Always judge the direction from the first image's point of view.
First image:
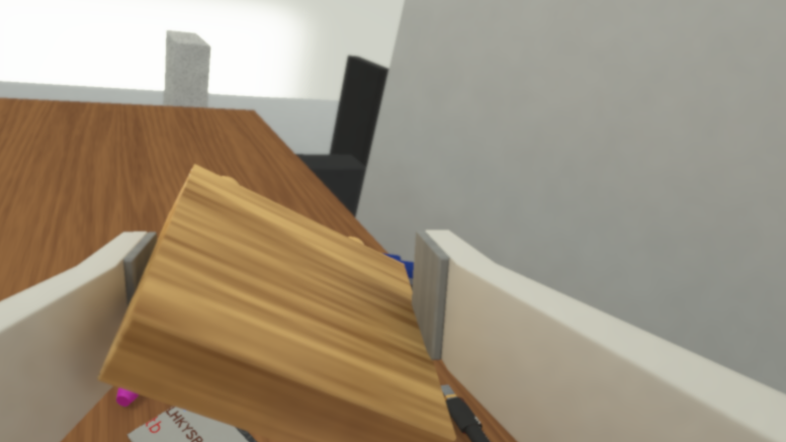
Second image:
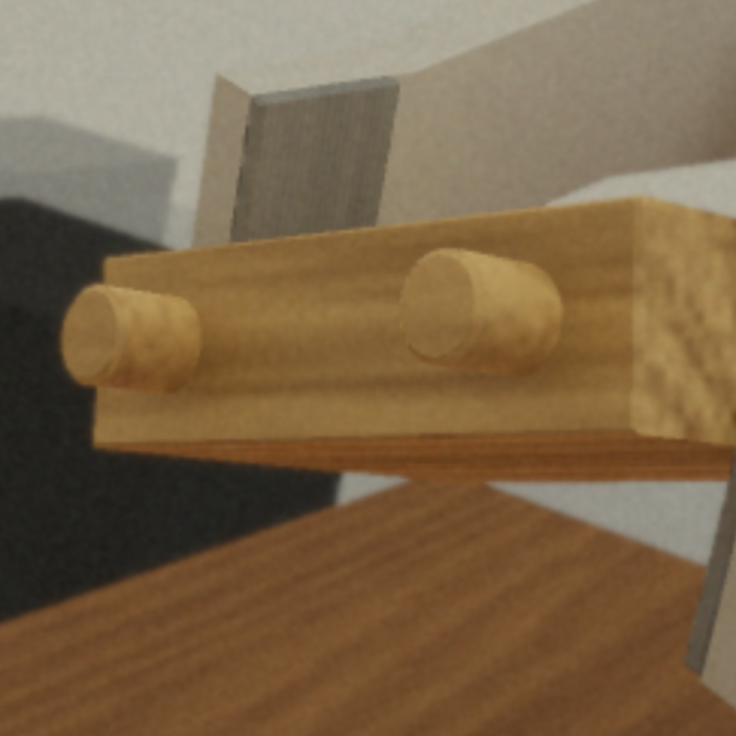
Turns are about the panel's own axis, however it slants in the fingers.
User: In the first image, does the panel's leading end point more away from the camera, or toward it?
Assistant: away

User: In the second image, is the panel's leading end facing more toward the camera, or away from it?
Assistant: toward

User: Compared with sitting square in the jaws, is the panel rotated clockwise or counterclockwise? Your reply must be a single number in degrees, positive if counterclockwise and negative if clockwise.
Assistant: -29
